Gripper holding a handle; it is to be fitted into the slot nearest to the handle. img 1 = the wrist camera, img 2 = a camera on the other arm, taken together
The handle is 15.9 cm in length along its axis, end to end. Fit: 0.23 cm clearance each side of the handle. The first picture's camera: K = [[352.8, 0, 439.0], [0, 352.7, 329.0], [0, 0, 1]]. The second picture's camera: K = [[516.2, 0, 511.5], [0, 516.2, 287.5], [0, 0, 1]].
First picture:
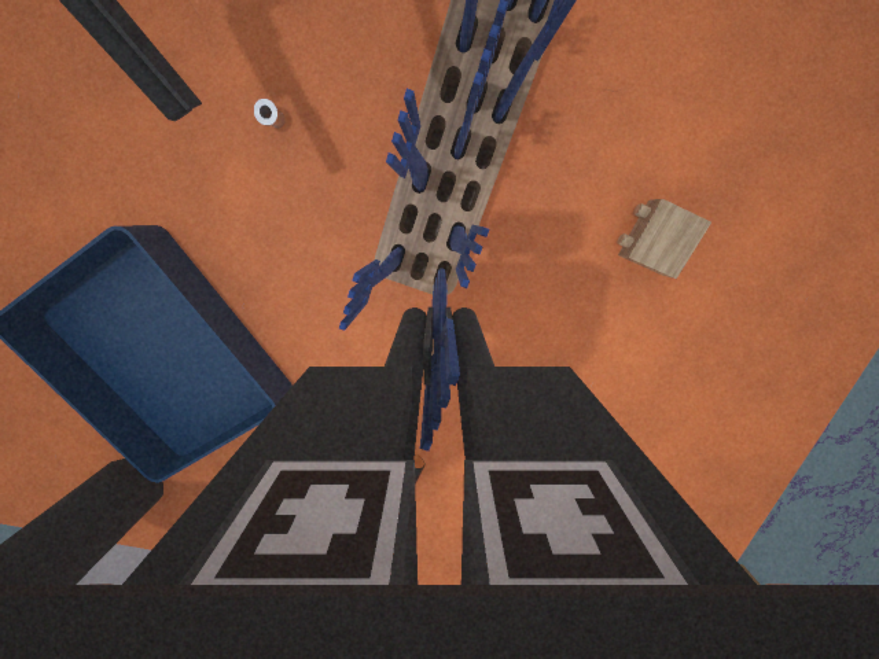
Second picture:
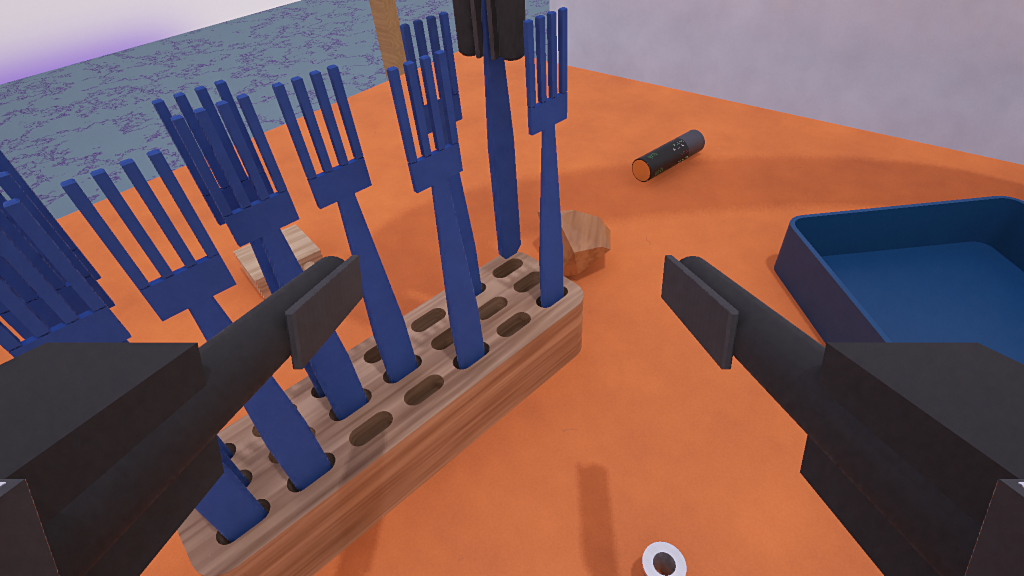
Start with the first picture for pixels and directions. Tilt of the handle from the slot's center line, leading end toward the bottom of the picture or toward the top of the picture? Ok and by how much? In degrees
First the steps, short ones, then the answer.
Leading end at (439, 277)
50 mm back along its center line: (439, 295)
If it were straight, that would be at (439, 294)
The difference has a component of 0.7 px toward the bottom of the picture
At about 1.99 px/mm, that's 0.7 / 1.99 = 0.4 mm
Its tail end leans asin(0.4 / 50) = 0° that way
So: 0°
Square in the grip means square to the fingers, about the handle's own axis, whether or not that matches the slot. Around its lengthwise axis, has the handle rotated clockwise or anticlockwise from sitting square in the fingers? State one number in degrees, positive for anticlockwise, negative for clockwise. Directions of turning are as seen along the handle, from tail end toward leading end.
-20
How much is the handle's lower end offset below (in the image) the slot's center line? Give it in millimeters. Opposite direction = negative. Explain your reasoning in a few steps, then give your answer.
Leading end at (439, 277), slot at (442, 274)
Gap along the axis ≈ 8.9 mm
Pushed straight in, it lands at (439, 275)
Its miss has a component of 1.0 px toward the bottom of the picture
Scale that way ≈ 1.53 px/mm
Offset = 1.0 / 1.53 = 0.7 mm
So: 0.7
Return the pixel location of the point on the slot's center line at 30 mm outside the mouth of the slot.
(442, 282)
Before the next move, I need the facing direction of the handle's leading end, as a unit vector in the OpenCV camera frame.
[0.00, -0.31, 0.95]
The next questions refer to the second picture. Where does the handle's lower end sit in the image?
(510, 254)
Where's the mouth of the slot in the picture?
(507, 268)
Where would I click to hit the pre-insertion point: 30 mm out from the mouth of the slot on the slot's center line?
(503, 220)
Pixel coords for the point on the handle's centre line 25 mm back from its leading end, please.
(506, 213)
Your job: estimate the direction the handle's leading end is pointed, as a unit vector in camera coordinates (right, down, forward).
[0.06, 0.74, 0.67]
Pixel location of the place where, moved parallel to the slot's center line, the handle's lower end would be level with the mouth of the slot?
(511, 268)
